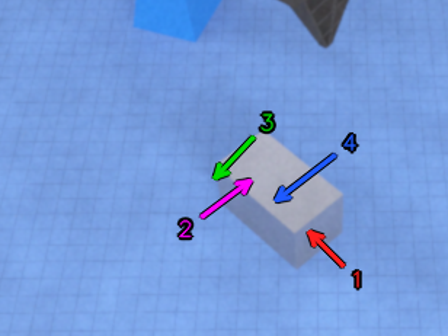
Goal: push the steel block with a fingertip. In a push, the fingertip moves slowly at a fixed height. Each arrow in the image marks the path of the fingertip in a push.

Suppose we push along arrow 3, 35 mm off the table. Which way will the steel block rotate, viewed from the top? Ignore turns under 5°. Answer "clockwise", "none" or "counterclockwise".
counterclockwise
